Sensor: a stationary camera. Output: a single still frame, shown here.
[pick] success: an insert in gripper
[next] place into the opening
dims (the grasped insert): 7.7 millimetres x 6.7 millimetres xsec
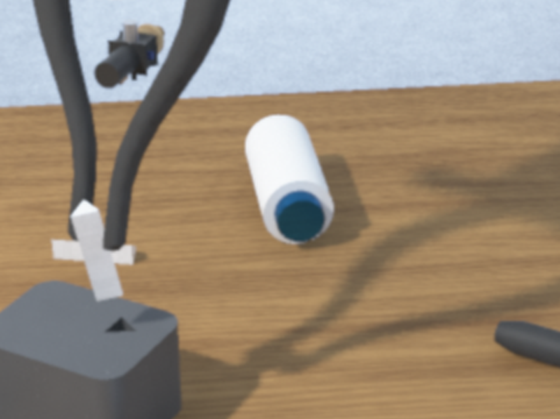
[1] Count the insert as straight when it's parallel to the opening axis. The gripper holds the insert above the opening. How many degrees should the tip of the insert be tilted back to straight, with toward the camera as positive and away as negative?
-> +5°

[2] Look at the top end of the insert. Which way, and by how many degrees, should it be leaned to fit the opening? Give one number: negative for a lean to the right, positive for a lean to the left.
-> -10°

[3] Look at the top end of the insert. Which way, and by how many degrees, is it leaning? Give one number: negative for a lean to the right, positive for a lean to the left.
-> +10°

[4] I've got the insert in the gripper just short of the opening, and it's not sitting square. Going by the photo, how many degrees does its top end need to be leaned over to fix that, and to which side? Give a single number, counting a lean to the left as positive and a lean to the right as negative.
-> -10°

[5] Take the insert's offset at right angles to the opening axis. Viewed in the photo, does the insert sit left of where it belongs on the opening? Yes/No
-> Yes

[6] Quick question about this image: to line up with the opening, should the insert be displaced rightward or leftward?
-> It should be displaced rightward.

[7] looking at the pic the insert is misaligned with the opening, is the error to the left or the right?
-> to the left
